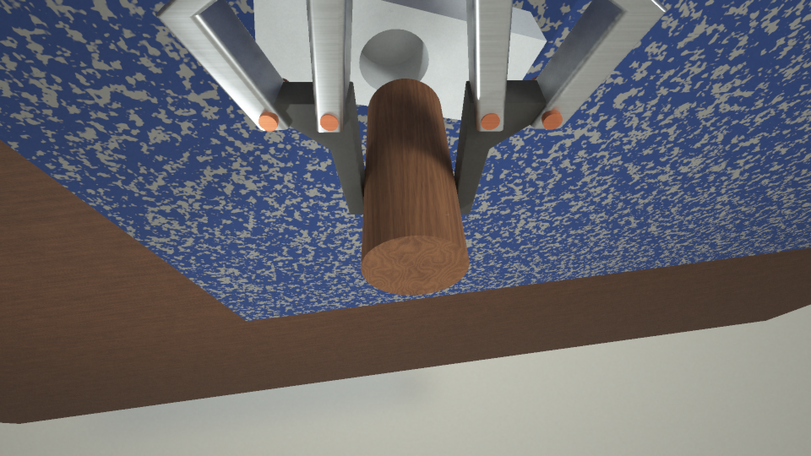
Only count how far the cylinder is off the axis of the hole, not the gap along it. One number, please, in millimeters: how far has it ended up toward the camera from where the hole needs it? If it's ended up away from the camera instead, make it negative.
+3.9 mm
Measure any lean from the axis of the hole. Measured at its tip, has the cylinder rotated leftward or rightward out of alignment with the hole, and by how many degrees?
Rightward, 4°
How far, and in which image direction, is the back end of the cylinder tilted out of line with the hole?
4° to the left
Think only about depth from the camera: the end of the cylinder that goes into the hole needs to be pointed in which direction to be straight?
Toward the camera
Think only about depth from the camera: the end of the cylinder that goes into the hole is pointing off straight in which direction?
Away from the camera
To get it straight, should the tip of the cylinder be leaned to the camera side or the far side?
Lean it 9° to the camera side.
